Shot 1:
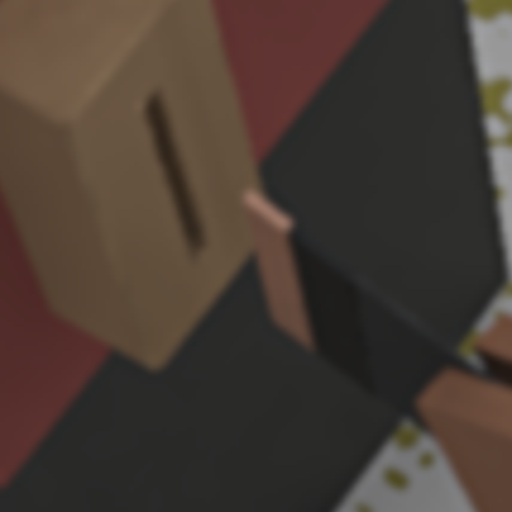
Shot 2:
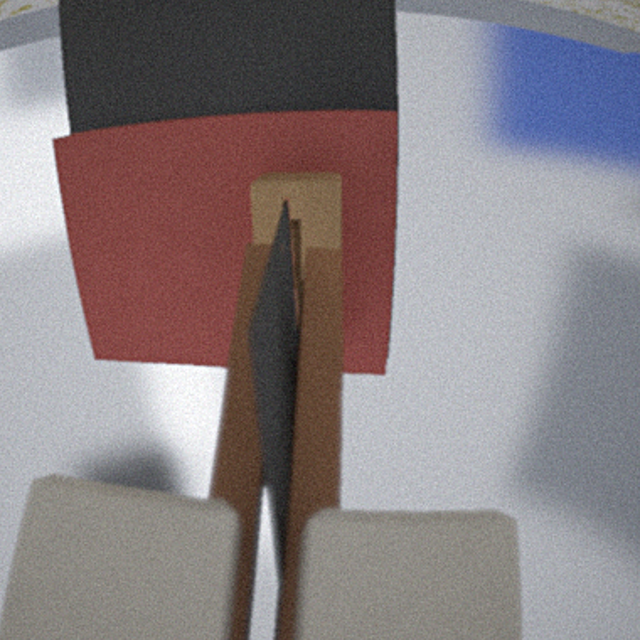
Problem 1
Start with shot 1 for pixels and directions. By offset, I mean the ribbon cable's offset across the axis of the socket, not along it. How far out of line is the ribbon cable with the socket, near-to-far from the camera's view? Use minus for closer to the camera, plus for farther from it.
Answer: +5.3 mm
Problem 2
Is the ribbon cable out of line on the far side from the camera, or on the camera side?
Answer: On the far side from the camera, 5.3 mm.
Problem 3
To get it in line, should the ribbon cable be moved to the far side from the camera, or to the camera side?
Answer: To the camera side, 5.3 mm.
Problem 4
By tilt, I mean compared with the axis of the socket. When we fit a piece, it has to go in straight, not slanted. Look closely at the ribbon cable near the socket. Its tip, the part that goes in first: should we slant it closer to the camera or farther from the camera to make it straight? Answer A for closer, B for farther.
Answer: B
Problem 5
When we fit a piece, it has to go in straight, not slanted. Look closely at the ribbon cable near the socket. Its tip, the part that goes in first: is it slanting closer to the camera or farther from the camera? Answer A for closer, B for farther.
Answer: A
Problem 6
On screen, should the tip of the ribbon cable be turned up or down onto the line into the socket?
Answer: down
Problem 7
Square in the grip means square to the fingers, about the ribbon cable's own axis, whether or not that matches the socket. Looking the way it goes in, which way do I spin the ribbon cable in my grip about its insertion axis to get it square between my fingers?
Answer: Clockwise
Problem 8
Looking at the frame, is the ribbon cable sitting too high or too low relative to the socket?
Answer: Too low
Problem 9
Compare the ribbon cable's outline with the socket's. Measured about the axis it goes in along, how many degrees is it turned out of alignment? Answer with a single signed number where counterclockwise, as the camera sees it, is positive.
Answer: +2 degrees
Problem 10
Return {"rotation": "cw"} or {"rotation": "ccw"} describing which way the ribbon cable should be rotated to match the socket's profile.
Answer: {"rotation": "cw"}
